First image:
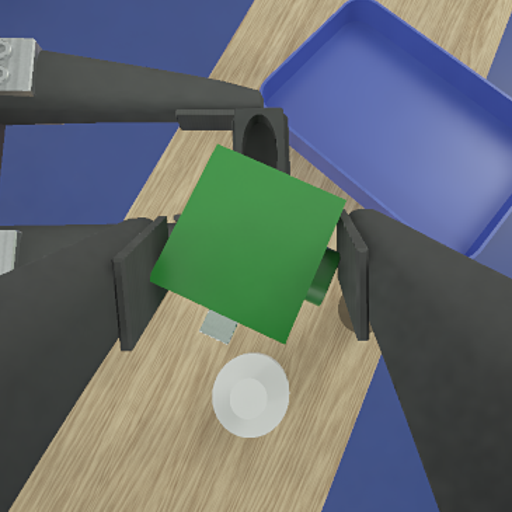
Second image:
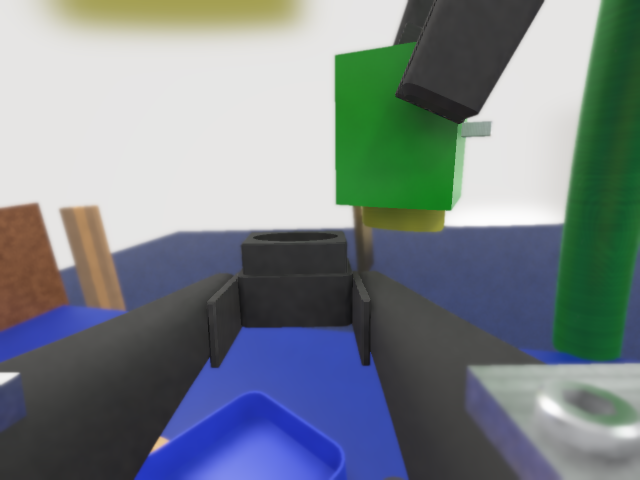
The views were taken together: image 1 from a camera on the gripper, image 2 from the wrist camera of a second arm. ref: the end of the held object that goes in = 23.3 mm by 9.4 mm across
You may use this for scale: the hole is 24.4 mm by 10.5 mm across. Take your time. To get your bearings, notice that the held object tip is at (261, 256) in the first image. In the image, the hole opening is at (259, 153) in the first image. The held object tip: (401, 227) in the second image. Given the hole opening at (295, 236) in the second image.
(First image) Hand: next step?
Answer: Turn the held object 26 degrees counterclockwise, as seen from its back end. Move the held object 1.2 mm left and 30.0 mm up in the image. Then push it straight in.

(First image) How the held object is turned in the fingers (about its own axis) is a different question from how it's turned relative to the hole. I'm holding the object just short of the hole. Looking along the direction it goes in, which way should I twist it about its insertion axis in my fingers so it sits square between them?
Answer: Counterclockwise

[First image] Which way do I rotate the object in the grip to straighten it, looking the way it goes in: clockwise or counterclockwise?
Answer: counterclockwise

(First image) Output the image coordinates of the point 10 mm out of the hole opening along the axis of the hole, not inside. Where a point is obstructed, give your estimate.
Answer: (257, 142)

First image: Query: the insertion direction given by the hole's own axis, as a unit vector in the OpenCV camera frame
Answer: [-0.01, 0.24, 0.97]

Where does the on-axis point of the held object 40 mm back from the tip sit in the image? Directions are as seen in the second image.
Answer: (407, 74)

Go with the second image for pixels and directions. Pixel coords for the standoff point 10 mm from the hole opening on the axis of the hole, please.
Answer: (294, 201)

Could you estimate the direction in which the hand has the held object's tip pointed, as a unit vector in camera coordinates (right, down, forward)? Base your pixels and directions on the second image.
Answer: [0.02, 0.97, 0.24]

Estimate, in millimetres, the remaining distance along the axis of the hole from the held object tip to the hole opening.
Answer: 2.2 mm

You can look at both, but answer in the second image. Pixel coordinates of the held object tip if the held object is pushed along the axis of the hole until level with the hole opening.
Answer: (400, 234)

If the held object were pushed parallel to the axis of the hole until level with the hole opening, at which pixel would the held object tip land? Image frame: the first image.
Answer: (262, 256)

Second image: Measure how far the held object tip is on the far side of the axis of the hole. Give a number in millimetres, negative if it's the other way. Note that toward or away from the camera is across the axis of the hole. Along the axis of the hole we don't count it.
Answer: 2.5

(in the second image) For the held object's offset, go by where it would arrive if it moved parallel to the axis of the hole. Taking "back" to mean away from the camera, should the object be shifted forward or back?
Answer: forward
